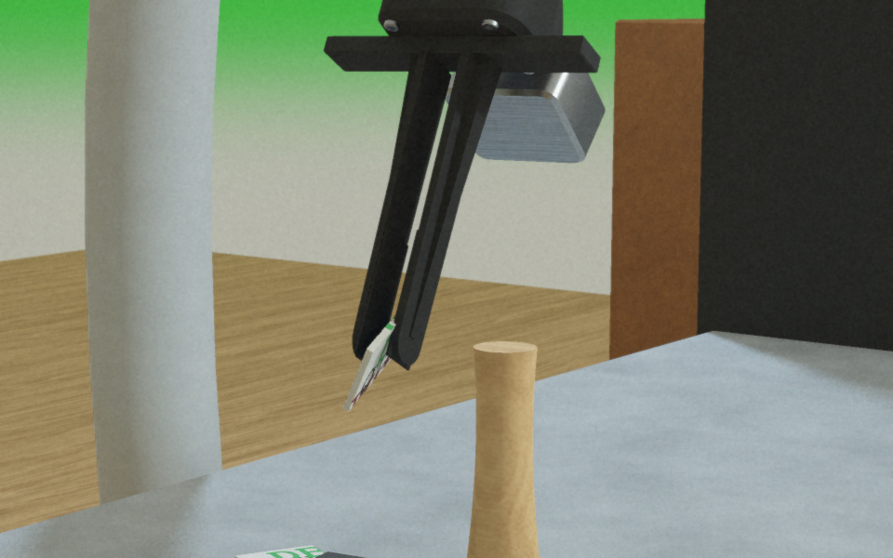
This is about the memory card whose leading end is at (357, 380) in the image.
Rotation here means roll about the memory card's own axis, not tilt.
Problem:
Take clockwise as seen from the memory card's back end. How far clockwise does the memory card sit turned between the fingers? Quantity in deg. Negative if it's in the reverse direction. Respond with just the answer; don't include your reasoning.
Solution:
-31.7

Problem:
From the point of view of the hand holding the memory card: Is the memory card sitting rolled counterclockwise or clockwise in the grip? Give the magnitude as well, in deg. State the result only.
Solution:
31.7° counterclockwise
